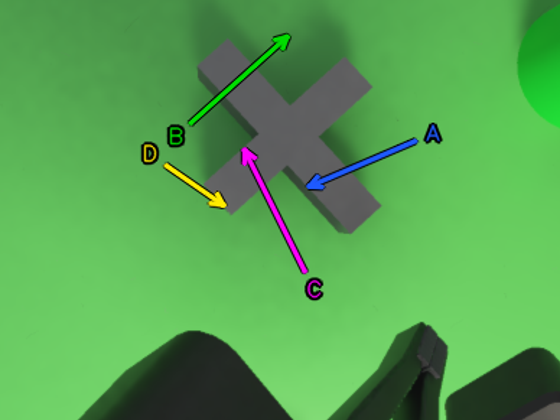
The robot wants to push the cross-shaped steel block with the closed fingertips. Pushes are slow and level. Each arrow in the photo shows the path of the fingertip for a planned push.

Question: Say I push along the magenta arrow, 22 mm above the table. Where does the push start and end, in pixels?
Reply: From [304, 271] to [244, 150]

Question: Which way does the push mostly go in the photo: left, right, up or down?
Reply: up

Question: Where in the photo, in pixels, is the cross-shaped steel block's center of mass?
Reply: [285, 139]

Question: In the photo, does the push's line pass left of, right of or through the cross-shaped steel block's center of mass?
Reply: Left of it

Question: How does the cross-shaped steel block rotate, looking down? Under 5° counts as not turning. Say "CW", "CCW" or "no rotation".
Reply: CW
